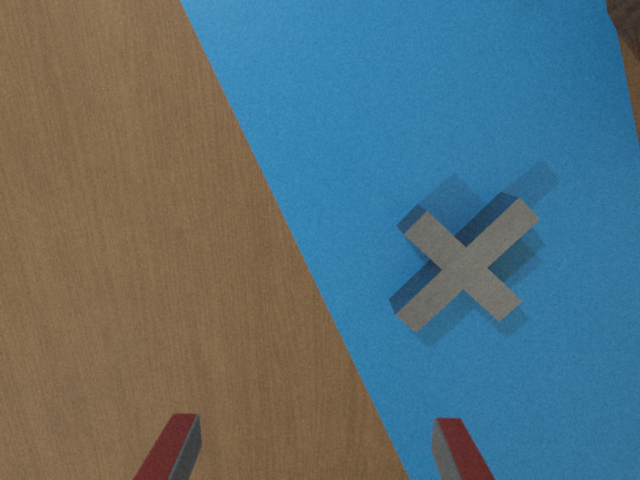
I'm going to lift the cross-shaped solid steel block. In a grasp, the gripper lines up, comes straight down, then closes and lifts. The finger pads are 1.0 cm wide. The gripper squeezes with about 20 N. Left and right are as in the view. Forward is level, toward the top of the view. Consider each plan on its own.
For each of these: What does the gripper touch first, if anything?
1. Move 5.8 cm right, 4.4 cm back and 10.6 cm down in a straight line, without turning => Nothing
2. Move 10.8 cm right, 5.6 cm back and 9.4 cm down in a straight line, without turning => Nothing
